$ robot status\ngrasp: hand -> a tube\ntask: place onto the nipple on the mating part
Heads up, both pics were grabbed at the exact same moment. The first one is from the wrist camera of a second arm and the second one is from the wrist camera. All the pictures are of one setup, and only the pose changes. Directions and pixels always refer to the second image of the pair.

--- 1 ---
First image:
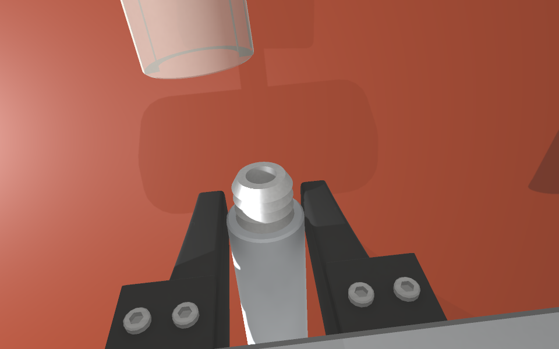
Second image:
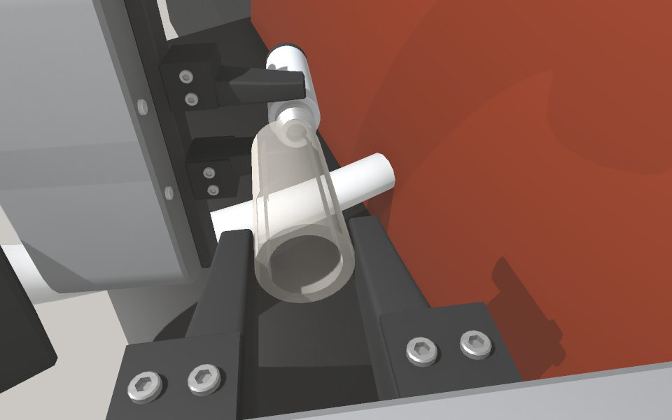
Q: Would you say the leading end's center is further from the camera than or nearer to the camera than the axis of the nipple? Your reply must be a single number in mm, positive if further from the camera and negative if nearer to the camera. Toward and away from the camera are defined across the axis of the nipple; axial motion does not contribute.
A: -9.4
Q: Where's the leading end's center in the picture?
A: (286, 151)
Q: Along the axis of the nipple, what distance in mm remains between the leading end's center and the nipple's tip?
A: 29.6 mm

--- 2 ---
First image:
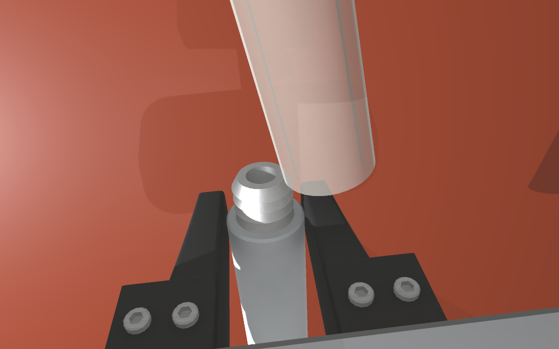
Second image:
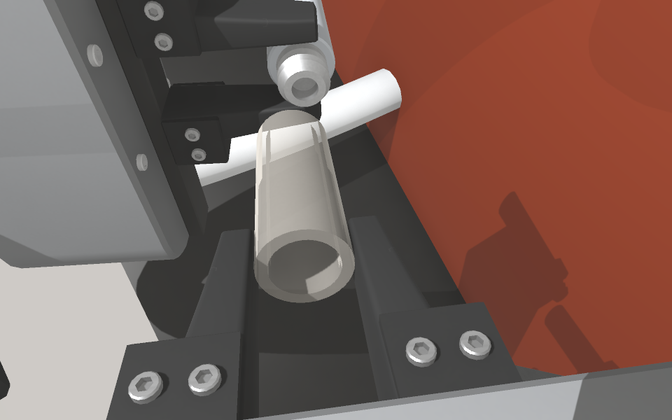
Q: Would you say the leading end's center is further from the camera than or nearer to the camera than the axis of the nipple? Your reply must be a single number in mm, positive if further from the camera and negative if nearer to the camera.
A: 15.1
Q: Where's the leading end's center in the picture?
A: (292, 141)
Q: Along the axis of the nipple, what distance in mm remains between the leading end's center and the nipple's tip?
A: 3.6 mm

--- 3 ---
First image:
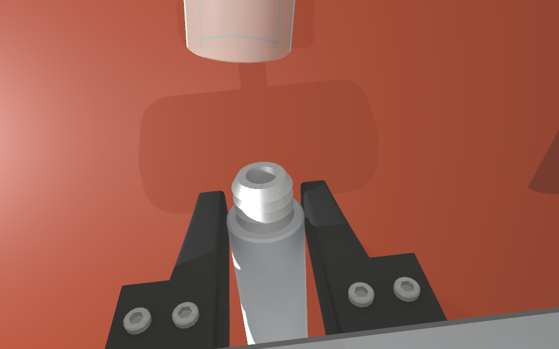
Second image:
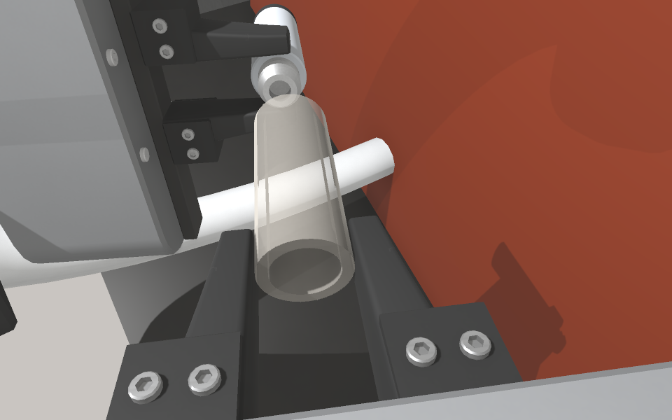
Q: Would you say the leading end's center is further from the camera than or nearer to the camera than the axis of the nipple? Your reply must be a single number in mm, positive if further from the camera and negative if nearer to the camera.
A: -1.8
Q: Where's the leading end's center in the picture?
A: (290, 125)
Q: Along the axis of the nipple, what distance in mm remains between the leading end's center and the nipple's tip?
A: 29.6 mm

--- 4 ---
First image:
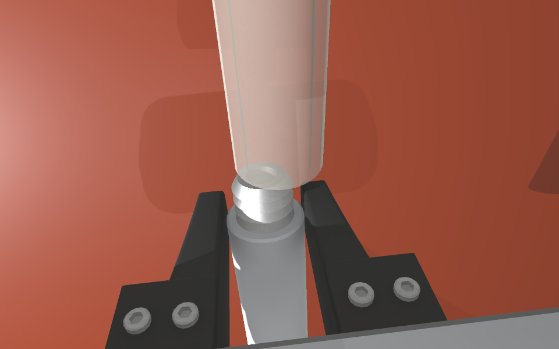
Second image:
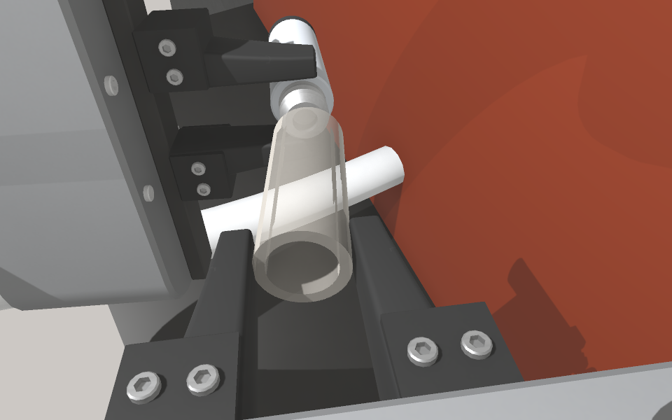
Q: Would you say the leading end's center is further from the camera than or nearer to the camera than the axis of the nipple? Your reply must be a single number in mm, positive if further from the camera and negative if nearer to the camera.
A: 4.5
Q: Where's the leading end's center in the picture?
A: (308, 138)
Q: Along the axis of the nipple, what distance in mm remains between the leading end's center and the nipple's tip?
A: 2.9 mm

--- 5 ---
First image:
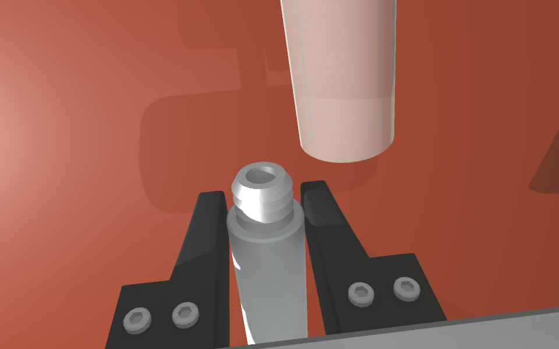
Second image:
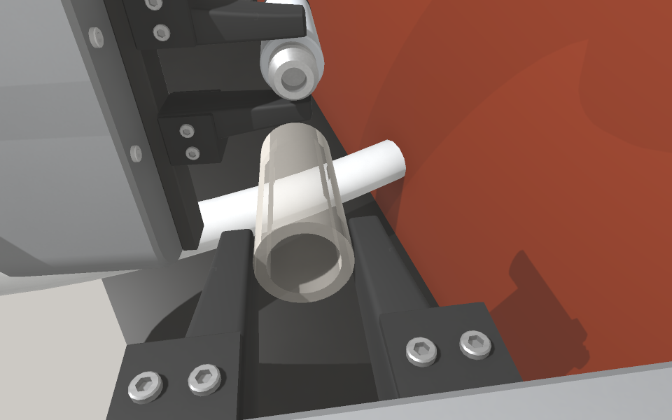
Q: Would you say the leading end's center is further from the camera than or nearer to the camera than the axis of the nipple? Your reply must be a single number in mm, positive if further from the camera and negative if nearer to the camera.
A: 19.8
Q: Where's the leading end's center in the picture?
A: (295, 154)
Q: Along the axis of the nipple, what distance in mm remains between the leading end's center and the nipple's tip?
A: 8.7 mm
